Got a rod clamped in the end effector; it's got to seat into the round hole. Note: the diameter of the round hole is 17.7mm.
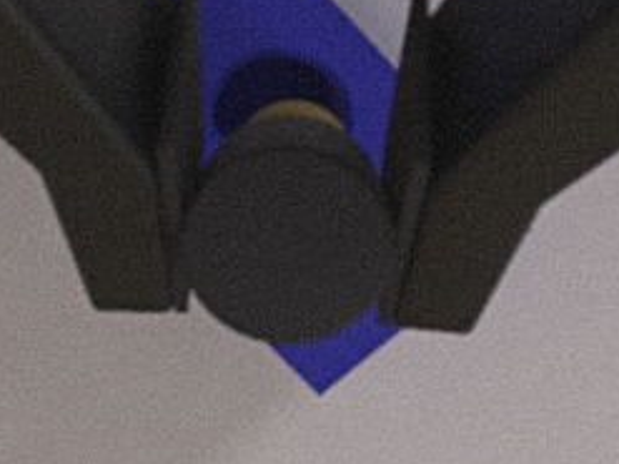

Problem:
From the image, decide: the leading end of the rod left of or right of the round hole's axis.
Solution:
Right

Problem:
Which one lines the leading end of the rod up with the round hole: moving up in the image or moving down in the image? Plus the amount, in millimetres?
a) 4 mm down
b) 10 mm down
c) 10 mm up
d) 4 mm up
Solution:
d

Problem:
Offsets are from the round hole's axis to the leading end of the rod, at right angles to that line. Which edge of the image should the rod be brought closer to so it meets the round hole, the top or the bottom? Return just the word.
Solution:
top
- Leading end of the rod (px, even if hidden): [293, 152]
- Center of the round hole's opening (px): [278, 118]
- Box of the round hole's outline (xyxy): [212, 57, 343, 179]
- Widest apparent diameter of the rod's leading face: 85 px
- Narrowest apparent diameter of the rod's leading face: 78 px
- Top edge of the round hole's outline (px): [278, 57]
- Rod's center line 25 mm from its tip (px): [291, 190]

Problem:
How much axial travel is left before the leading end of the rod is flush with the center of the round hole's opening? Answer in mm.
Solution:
Hard to tell from nearly end-on: about 0 to 6 mm. A look from the side would help.
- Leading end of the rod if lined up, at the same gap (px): [280, 122]
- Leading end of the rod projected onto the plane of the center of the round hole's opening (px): [291, 148]
